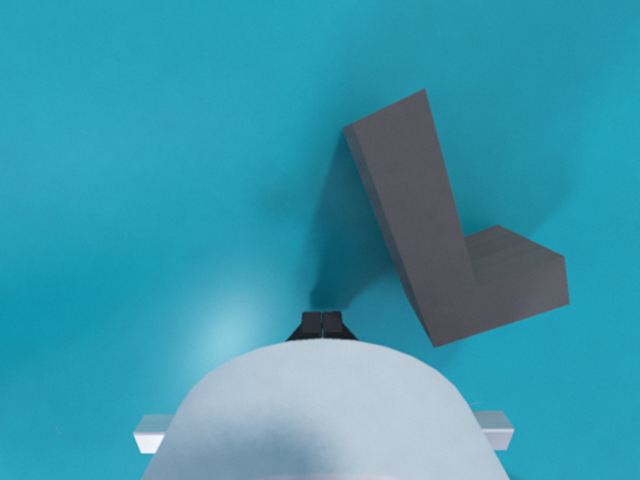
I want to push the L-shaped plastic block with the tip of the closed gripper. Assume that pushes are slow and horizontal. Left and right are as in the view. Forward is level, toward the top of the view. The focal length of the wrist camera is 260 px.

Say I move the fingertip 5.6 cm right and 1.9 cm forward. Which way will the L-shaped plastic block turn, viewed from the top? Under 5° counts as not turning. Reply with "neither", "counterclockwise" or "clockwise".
counterclockwise
